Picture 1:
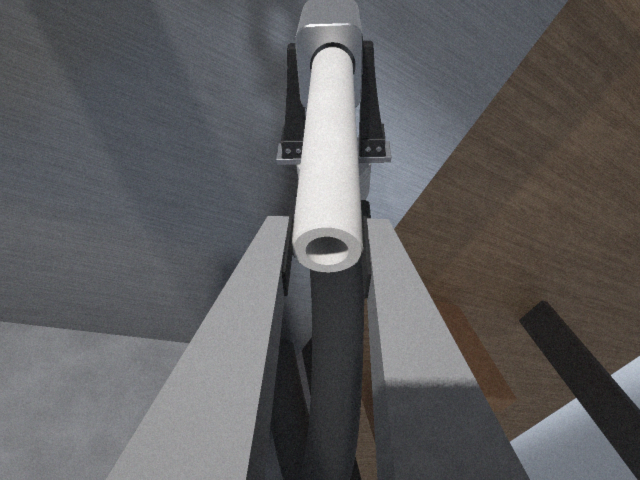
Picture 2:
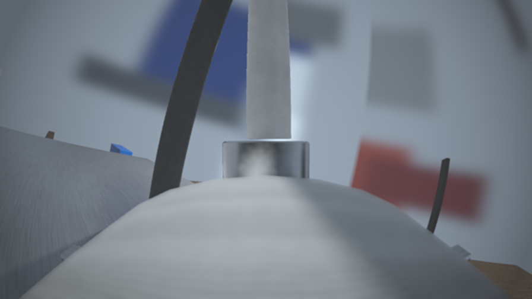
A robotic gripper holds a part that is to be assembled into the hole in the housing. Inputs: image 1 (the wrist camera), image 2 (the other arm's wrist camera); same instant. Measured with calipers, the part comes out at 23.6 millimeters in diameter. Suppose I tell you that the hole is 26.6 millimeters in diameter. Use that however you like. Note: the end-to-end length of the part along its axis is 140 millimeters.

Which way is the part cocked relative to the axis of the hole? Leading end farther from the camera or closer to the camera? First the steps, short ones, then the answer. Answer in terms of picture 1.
If it were straight, the part would be seen about 20° from end-on
It's seen about 23° from end-on
Its tail end leans 23 - 20 = 3° farther from the camera, so its leading end points closer to the camera
So: Closer

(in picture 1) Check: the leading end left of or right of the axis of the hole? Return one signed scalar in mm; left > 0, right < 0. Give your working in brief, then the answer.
Leading end at (332, 68), hole at (332, 66)
Gap along the axis ≈ 2.0 mm
Pushed straight in, it lands at (332, 67)
Its miss has a component of 0.3 px left
Scale that way ≈ 1.72 px/mm
Offset = 0.3 / 1.72 = 0.2 mm
So: 0.2

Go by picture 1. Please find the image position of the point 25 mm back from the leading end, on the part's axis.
(331, 88)

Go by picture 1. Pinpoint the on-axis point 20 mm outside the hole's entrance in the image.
(332, 80)

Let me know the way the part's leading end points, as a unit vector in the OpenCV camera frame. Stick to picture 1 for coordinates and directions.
[0.03, -0.73, 0.69]

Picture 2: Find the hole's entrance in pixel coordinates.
(269, 142)

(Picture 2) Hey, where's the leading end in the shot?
(268, 138)

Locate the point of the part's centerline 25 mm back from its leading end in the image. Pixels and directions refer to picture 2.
(268, 92)

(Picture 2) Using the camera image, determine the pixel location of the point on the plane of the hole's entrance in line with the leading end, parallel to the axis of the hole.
(268, 142)
